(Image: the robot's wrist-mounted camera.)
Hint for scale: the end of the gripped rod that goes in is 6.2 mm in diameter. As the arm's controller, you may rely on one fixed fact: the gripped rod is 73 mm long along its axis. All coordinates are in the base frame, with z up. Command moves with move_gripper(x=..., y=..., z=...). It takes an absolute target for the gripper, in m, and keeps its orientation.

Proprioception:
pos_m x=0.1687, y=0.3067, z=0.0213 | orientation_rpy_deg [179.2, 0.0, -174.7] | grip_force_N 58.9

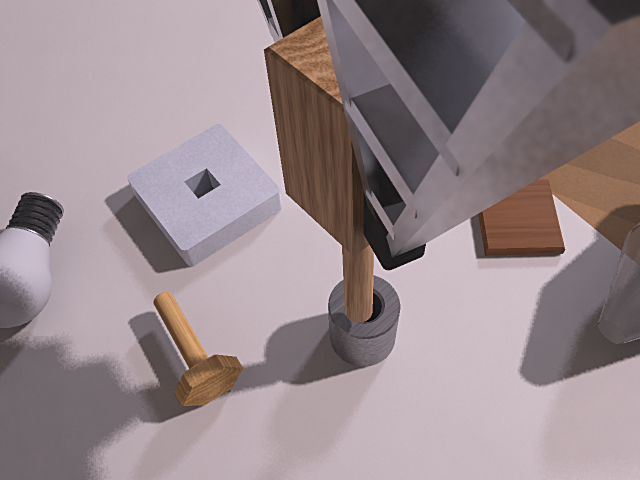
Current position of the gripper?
x=0.1687, y=0.3067, z=0.0213
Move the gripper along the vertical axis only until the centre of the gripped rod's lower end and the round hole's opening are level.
move_gripper(x=0.1687, y=0.3067, z=0.0162)
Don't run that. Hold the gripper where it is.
move_gripper(x=0.1687, y=0.3067, z=0.0213)
